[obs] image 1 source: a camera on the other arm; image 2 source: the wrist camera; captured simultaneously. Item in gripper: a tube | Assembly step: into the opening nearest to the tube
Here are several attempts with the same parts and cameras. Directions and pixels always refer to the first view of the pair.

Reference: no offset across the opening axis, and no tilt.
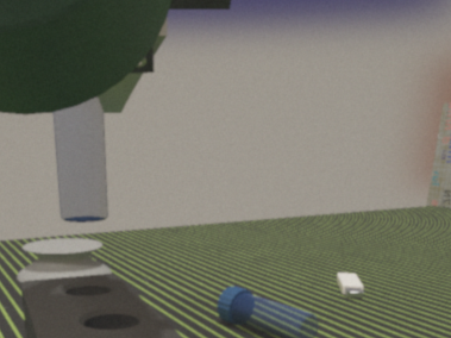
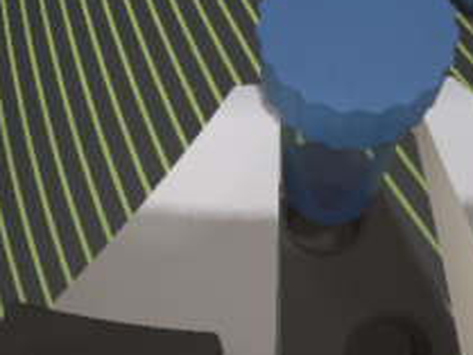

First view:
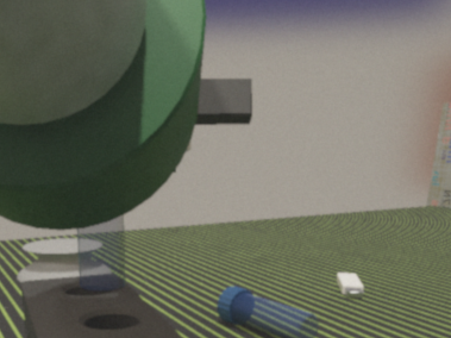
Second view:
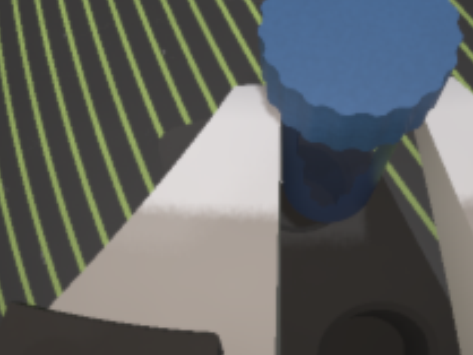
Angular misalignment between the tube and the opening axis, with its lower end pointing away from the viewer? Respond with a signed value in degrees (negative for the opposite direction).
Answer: 0.5
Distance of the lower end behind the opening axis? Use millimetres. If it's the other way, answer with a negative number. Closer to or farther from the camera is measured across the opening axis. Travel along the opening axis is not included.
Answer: -1.2
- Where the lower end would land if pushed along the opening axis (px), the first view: (103,288)

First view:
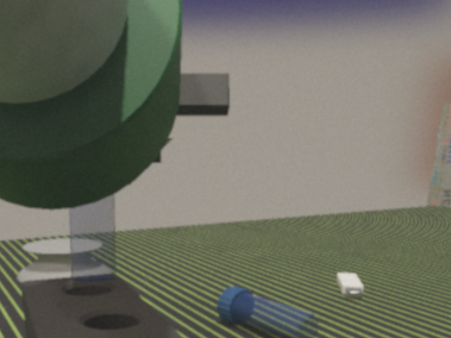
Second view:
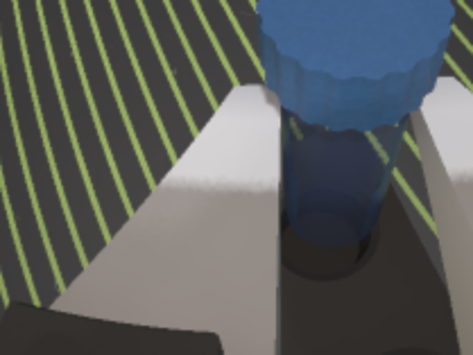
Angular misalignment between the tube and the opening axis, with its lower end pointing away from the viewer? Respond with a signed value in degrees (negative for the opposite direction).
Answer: -10.3
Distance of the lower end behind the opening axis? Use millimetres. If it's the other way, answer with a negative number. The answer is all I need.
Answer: 4.1
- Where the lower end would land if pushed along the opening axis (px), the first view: (94,285)
